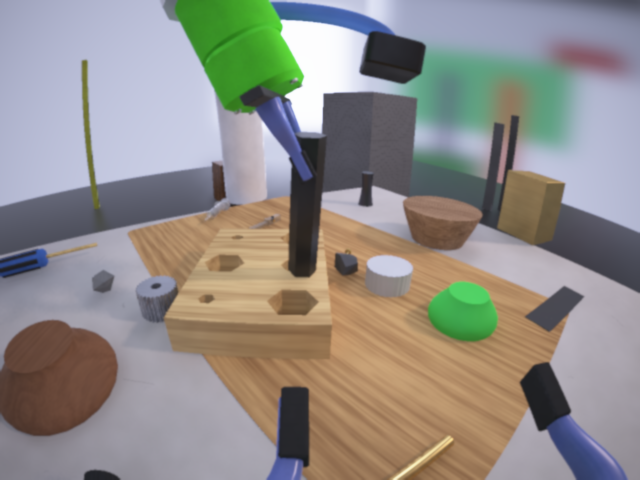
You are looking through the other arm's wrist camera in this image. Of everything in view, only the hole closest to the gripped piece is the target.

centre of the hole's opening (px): (295, 264)
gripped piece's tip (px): (302, 270)
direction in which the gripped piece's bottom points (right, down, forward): [-0.07, 0.86, 0.50]
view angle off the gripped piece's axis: 55 degrees
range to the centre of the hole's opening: 26.7 cm
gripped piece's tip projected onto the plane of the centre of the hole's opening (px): (302, 273)
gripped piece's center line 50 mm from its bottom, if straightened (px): (302, 207)
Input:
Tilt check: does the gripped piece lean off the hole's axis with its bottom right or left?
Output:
left
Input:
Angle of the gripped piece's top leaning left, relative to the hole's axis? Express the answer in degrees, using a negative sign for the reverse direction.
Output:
-2
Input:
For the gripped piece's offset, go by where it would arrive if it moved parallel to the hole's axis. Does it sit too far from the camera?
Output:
No.
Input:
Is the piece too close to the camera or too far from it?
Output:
Too close
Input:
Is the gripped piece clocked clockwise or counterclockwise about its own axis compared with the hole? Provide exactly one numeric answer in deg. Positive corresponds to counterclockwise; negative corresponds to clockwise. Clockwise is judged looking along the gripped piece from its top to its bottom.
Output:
1
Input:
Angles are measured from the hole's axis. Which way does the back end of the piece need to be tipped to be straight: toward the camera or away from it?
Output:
The back end needs to be tipped away from the camera.
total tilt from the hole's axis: 7 degrees
